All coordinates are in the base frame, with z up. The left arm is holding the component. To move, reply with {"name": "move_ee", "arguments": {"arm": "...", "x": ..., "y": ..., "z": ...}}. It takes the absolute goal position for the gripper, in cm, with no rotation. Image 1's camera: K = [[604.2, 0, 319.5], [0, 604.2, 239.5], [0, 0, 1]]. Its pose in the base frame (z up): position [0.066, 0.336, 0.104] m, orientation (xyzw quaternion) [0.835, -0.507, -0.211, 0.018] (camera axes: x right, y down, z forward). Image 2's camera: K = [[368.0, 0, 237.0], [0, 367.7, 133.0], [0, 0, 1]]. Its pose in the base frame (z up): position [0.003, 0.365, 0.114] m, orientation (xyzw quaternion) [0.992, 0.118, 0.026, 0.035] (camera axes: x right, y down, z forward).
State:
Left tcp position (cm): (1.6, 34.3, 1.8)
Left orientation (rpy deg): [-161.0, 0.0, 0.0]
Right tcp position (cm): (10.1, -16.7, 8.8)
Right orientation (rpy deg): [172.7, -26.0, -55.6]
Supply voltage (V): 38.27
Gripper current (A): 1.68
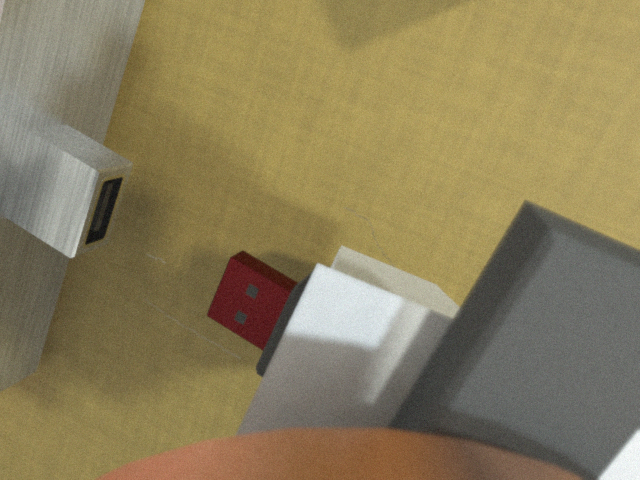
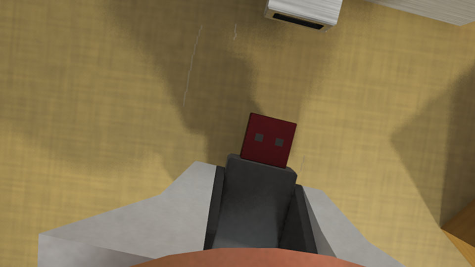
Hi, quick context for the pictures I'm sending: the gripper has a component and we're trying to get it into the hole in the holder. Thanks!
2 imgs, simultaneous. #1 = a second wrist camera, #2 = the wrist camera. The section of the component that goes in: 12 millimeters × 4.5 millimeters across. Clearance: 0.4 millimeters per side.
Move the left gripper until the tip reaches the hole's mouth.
{"name": "move_ee", "arguments": {"arm": "left", "x": 1.6, "y": 36.8, "z": 1.8}}
